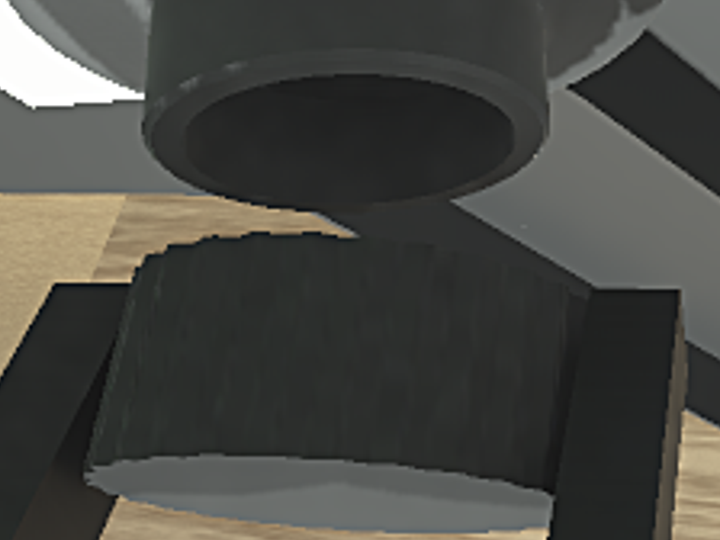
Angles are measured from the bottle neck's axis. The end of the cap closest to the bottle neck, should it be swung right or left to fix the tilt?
It should be swung left.

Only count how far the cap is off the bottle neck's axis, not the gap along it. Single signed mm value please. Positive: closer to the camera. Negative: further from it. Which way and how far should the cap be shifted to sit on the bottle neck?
9.3

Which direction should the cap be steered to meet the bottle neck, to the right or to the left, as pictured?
It should be steered to the left.

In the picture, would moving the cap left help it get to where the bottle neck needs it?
Yes

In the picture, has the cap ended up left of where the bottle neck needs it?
No
